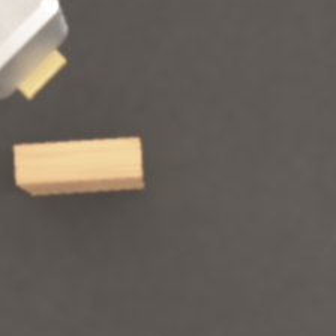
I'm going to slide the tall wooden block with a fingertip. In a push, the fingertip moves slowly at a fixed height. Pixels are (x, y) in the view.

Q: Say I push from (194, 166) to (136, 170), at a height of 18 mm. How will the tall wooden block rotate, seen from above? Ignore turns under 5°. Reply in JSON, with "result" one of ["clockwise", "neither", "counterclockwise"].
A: {"result": "neither"}
